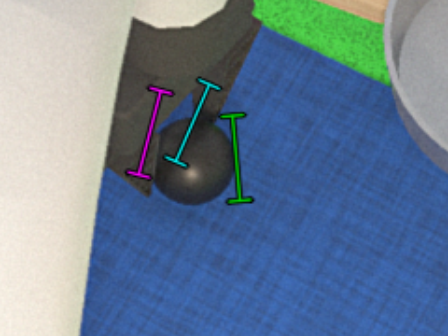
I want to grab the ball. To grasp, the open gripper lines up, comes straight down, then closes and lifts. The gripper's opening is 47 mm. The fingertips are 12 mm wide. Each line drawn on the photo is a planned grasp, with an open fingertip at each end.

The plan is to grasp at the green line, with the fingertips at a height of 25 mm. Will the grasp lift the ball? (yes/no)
no
